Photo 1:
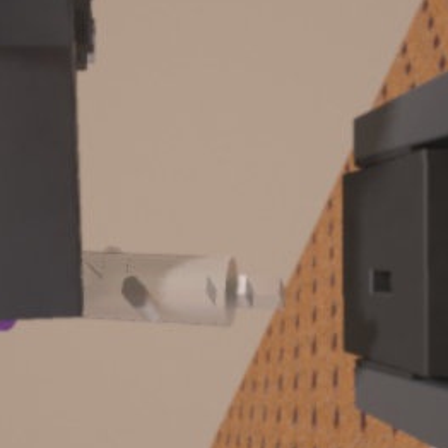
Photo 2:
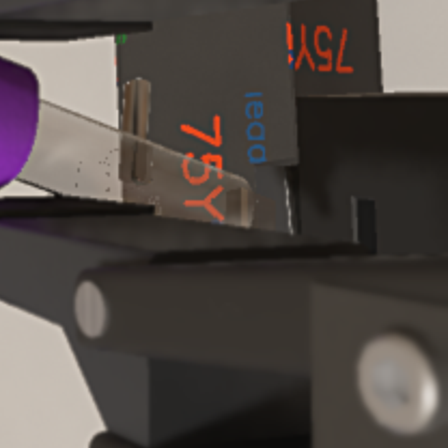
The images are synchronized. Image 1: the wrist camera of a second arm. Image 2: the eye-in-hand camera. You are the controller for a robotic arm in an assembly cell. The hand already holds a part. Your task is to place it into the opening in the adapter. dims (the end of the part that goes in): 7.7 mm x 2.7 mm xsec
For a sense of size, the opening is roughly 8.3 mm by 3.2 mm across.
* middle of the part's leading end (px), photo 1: (282, 294)
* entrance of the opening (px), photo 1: (379, 281)
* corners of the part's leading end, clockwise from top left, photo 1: (280, 277), (286, 293), (285, 310), (279, 295)
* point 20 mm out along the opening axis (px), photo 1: (246, 282)
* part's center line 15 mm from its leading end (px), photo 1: (182, 289)
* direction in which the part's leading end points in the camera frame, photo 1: [0.98, 0.03, -0.19]
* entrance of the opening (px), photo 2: (364, 230)
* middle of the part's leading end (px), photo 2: (267, 230)
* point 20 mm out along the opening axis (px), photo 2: (241, 242)
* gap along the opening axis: 14.4 mm
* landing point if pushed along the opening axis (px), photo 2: (354, 221)
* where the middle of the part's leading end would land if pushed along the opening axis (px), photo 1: (377, 293)
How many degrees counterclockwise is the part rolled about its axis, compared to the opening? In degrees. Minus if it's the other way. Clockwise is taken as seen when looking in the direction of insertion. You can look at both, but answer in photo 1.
18
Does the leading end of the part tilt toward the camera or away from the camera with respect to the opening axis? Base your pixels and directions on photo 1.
toward
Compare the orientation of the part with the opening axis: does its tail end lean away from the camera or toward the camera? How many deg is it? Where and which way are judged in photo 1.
away, 21°
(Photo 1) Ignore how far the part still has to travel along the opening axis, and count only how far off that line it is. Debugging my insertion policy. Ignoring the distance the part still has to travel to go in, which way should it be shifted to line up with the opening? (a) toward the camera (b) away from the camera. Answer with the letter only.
a
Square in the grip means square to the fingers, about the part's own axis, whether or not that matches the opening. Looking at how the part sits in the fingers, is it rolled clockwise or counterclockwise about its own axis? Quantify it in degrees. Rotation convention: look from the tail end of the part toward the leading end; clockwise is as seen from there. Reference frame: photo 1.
counterclockwise, 17°
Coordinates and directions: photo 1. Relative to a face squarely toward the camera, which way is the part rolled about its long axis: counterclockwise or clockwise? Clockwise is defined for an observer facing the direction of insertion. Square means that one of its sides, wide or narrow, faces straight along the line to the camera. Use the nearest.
counterclockwise
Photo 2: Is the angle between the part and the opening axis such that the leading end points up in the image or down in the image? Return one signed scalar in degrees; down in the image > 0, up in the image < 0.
21
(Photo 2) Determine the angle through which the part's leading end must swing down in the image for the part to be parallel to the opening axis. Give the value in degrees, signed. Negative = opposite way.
-21
